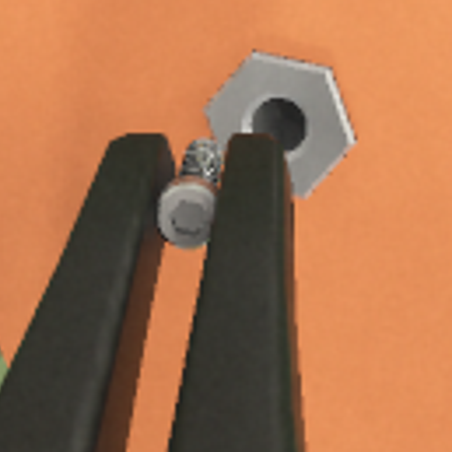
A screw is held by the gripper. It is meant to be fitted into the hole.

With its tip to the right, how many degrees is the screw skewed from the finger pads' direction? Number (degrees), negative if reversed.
-10.2

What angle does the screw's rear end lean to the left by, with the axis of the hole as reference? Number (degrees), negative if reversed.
-10.2

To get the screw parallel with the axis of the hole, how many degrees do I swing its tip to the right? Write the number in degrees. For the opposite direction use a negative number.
+10.2

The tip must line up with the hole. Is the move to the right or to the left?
Right

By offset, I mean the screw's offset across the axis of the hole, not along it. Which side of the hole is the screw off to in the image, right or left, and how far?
Left, 4 mm
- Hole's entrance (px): (277, 127)
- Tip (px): (203, 156)
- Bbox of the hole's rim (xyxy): [249, 99, 305, 155]
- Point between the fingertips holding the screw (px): (203, 154)
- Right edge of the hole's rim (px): (305, 127)
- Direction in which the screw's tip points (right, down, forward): [-0.15, -0.29, 0.95]
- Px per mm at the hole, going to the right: 12.3
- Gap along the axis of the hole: 7 mm
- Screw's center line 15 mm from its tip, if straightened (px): (152, 213)
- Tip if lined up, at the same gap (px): (259, 150)
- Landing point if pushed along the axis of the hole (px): (224, 133)
